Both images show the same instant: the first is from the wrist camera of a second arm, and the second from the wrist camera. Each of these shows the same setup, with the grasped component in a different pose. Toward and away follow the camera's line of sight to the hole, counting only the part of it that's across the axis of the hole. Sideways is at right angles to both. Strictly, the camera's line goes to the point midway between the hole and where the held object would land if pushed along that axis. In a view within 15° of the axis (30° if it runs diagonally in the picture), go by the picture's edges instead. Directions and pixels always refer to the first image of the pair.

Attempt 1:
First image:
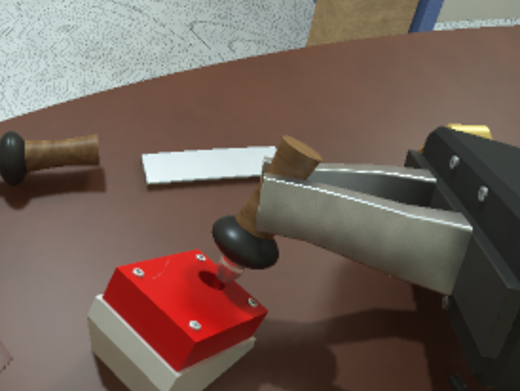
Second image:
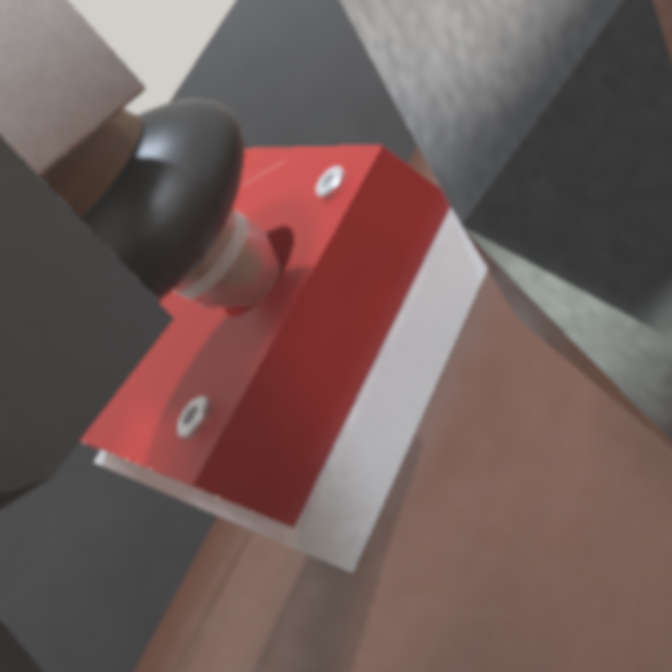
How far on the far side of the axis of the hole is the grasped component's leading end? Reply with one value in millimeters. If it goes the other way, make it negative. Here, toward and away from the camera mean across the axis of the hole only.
3.6
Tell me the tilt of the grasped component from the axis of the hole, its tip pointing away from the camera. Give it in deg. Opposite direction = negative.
0.0
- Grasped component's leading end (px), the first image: (223, 279)
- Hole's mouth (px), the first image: (212, 279)
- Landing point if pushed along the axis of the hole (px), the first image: (222, 281)

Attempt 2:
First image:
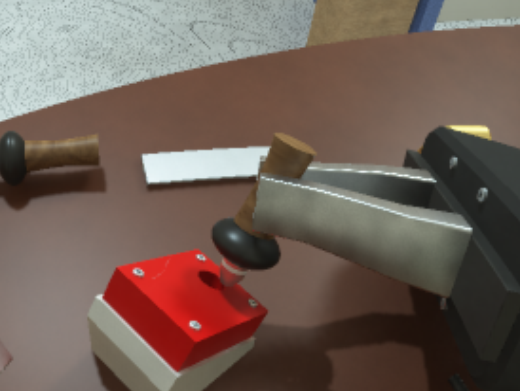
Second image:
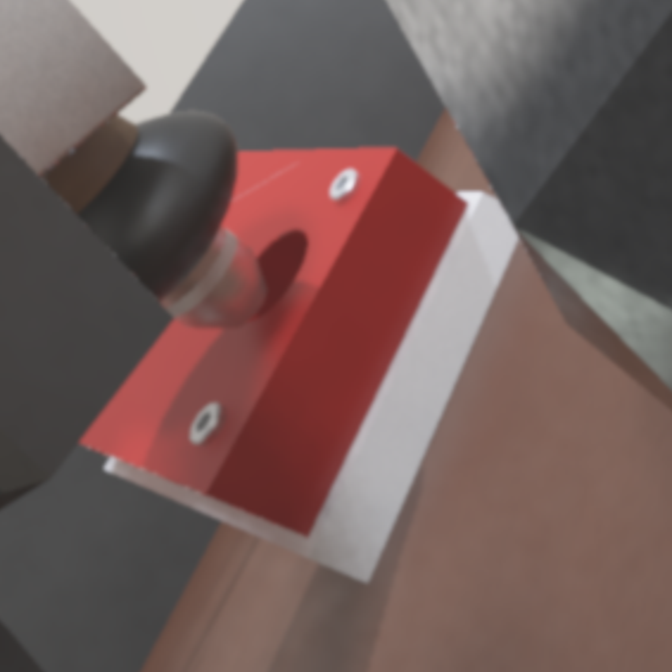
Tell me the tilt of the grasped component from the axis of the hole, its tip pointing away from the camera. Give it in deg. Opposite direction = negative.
-0.8
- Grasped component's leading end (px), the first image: (226, 282)
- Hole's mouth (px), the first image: (212, 279)
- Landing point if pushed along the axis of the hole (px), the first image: (224, 286)

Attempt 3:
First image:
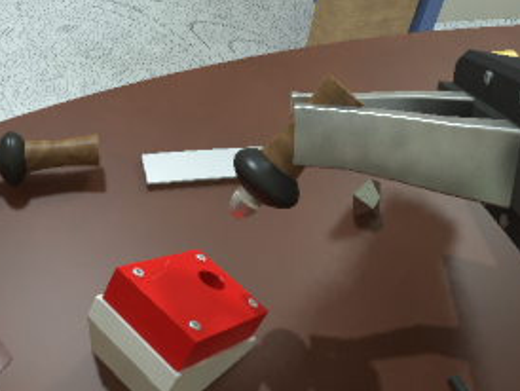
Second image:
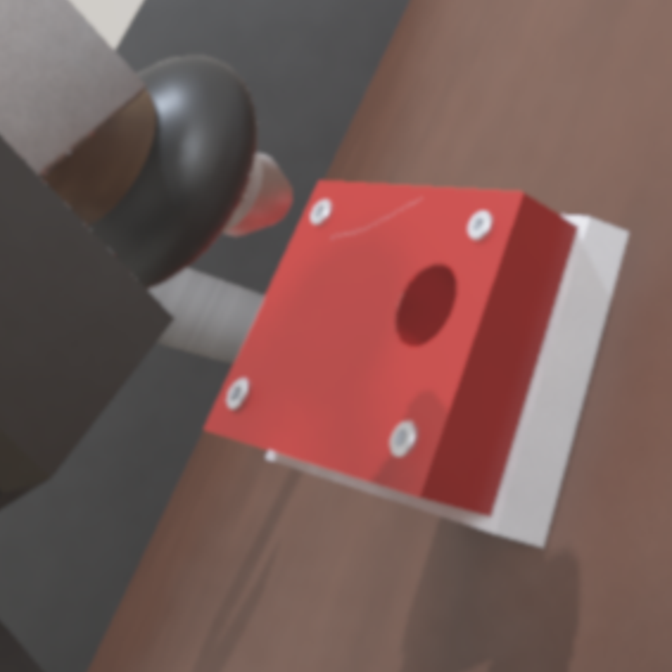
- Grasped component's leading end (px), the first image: (234, 214)
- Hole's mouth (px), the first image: (212, 279)
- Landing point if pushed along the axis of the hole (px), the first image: (200, 274)
